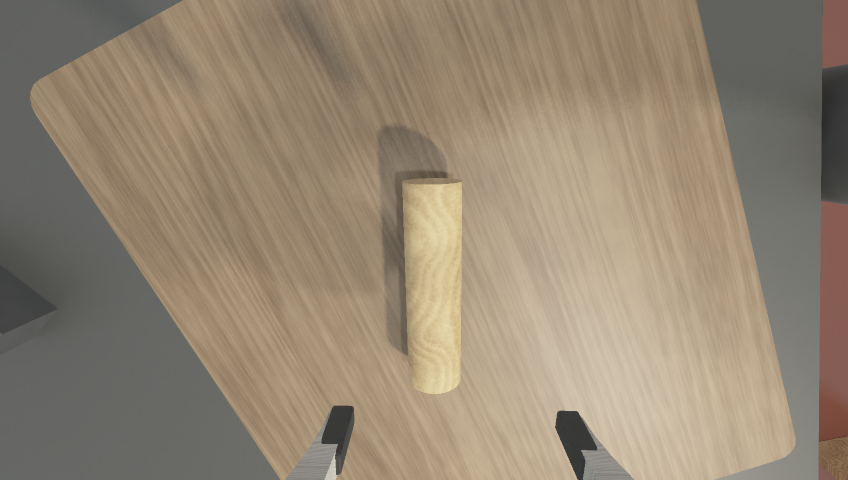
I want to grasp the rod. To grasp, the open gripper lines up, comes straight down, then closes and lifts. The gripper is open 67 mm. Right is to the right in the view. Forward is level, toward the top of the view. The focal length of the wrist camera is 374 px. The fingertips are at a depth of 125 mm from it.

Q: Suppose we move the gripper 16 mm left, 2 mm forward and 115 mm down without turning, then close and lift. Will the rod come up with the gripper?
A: Yes.
